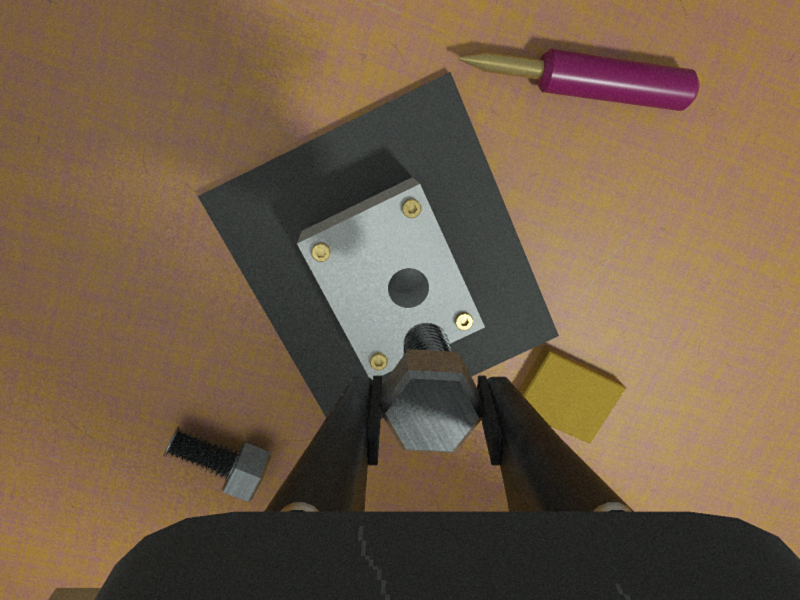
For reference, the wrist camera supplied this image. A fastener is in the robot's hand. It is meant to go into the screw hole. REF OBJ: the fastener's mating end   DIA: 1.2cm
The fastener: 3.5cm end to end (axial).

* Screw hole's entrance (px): [408, 288]
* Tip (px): [426, 343]
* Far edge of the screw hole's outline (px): [415, 306]
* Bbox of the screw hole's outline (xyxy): [387, 268, 429, 308]
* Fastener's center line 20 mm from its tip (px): [429, 379]
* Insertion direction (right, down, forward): [-0.09, -0.29, 0.95]
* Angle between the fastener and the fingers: 0 deg
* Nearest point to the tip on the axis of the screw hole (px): [425, 334]
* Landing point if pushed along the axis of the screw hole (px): [409, 294]
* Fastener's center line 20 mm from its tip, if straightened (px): [437, 375]

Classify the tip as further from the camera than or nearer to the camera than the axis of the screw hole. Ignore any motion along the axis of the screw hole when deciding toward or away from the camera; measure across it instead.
Further

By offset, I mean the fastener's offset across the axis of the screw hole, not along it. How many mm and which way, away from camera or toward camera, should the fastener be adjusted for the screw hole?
2.2 mm toward the camera.

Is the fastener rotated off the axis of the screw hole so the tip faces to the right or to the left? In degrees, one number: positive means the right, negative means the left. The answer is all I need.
6

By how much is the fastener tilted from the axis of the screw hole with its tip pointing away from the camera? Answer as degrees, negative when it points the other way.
-1
